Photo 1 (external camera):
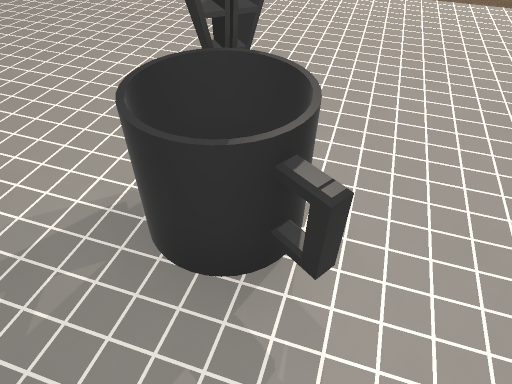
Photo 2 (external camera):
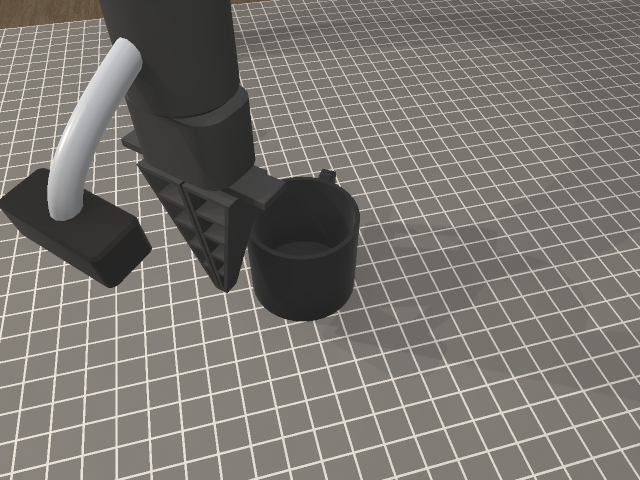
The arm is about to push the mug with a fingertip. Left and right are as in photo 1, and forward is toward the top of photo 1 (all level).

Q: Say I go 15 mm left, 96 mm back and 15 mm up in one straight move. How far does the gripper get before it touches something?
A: About 13 mm
